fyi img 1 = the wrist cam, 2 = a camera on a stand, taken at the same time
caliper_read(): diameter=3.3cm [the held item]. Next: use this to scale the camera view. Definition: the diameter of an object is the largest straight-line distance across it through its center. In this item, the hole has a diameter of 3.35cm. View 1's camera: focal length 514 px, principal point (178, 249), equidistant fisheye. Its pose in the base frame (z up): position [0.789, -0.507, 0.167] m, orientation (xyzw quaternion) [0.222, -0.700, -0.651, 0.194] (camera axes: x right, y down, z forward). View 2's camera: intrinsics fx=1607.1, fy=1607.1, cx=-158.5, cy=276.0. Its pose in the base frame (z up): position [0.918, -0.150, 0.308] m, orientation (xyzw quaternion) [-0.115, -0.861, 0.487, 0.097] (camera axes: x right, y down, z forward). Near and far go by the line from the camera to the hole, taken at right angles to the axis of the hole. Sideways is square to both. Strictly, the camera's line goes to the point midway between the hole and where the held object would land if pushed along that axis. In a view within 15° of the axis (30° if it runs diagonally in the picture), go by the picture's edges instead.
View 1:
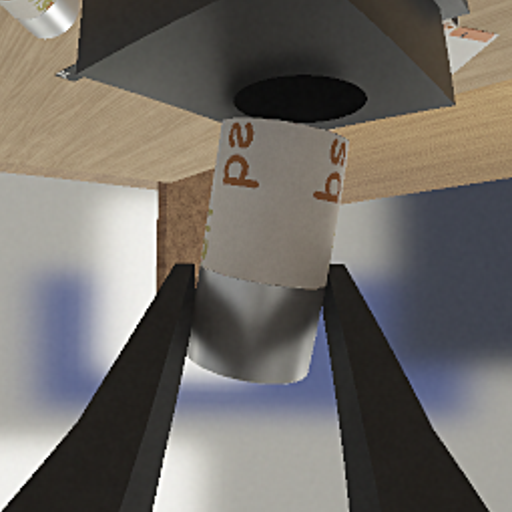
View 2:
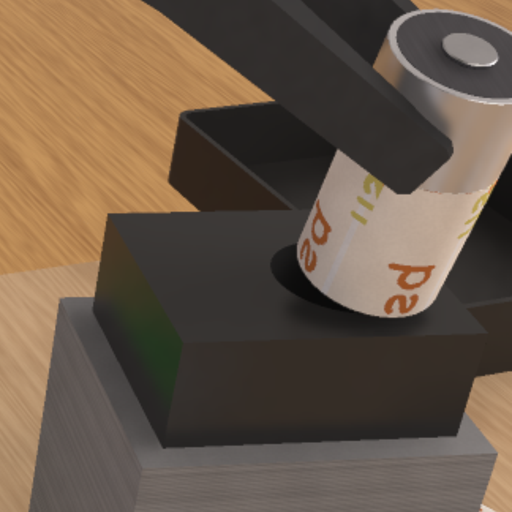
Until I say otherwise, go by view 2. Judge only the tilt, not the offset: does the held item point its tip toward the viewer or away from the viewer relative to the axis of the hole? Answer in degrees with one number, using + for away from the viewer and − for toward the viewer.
11
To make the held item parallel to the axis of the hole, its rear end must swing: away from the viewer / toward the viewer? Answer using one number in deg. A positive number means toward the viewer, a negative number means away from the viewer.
-11
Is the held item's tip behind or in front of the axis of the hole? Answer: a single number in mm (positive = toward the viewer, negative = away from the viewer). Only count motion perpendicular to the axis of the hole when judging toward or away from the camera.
4.4
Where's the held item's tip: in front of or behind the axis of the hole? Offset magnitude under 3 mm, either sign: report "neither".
in front
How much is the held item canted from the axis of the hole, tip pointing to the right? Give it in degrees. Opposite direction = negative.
-8
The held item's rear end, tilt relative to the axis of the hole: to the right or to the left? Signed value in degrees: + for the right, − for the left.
8
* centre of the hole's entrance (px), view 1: (300, 102)
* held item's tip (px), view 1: (285, 130)
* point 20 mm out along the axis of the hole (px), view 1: (303, 180)
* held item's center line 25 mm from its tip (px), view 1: (270, 227)
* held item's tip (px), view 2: (366, 268)
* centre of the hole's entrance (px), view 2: (342, 276)
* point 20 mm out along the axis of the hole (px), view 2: (360, 201)
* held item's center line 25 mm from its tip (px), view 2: (405, 186)
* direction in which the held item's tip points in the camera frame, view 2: [-0.12, 0.72, 0.68]
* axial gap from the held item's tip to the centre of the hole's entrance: 5.9 mm
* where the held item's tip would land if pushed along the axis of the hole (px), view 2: (361, 289)
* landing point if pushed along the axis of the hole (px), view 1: (284, 109)
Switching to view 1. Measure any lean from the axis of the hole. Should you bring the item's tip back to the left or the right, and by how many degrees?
The left, 10°
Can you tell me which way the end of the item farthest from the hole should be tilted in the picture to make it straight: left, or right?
Right
